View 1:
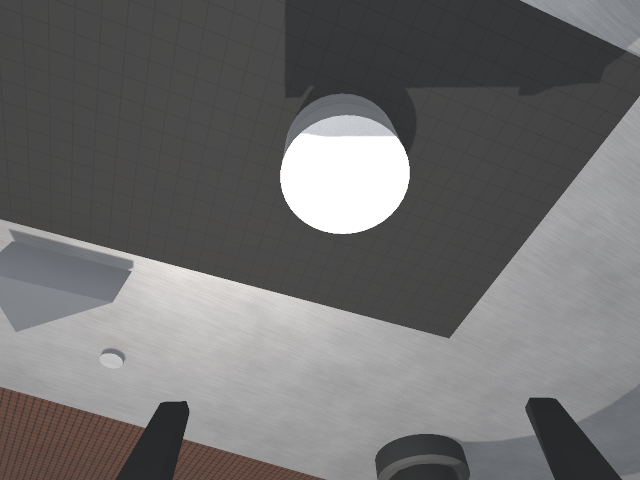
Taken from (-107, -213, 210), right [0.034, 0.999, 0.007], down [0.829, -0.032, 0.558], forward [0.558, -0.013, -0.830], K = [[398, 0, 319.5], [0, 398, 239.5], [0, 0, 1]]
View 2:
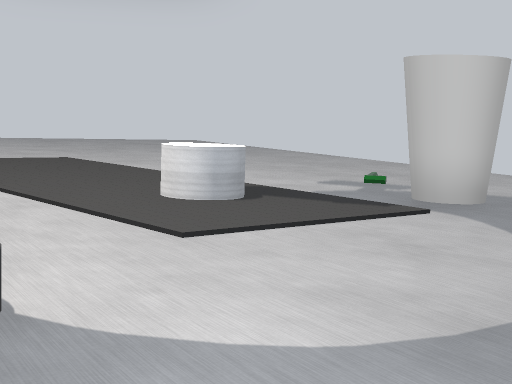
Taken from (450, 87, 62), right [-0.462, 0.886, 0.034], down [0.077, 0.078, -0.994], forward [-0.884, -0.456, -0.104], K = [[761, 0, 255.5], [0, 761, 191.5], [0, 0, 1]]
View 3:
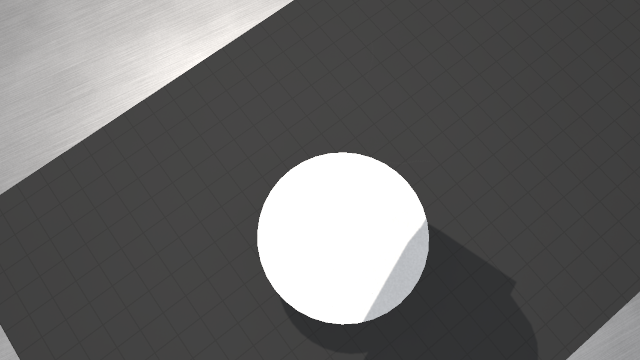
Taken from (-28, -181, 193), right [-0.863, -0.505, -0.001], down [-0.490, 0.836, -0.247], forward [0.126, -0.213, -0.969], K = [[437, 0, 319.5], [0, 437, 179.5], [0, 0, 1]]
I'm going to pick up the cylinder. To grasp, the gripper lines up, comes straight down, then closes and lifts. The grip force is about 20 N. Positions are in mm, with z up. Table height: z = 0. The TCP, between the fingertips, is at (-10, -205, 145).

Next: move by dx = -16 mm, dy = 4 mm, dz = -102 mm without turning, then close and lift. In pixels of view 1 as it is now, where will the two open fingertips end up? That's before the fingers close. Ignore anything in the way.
(247, 185) and (446, 183)

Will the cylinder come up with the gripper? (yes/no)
no

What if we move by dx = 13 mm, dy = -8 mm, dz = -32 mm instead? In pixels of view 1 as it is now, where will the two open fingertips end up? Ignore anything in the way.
(198, 348) and (457, 346)

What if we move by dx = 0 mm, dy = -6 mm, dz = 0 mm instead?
(167, 406) and (506, 403)

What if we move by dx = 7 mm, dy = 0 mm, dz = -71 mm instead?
(236, 266) and (450, 264)

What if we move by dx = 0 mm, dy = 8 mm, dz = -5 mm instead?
(221, 390) and (549, 386)

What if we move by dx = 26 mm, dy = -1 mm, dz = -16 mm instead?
(213, 409) and (483, 406)
